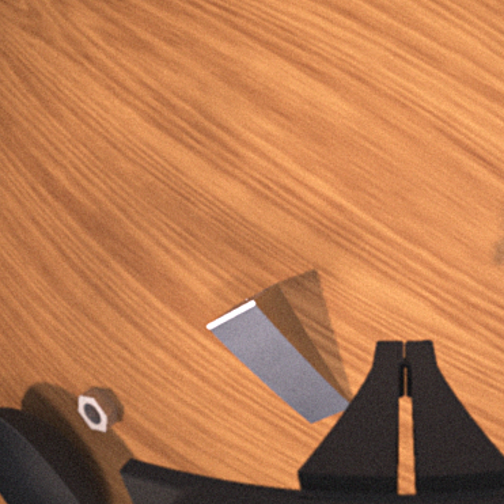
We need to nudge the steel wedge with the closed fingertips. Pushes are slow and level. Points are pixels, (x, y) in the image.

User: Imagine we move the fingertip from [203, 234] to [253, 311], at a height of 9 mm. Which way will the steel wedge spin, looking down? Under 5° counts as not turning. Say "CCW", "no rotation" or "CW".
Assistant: no rotation

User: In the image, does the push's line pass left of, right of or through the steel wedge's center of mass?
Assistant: Through it

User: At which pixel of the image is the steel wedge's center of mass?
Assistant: [276, 347]
